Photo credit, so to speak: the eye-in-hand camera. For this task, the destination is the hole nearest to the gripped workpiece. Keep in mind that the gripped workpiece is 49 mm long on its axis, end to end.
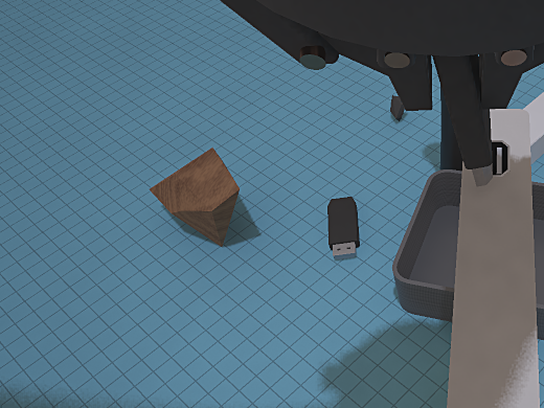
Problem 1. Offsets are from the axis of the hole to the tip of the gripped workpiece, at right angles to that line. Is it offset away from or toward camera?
Toward
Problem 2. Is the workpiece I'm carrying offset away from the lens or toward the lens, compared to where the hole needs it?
It's offset toward the lens.
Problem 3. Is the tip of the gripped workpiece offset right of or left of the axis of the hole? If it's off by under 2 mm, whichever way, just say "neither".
Left
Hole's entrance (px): (499,158)
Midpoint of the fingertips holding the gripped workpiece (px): (455,77)
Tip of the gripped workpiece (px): (484,165)
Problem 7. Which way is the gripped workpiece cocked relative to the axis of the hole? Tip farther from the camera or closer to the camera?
Farther
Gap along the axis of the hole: 3.1 mm
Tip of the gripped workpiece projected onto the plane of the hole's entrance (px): (483,174)
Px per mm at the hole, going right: 3.5
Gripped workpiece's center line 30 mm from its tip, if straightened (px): (486,50)
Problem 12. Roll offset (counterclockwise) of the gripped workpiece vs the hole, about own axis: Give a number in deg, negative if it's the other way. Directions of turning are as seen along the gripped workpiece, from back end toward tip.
2
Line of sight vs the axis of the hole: 52 degrees
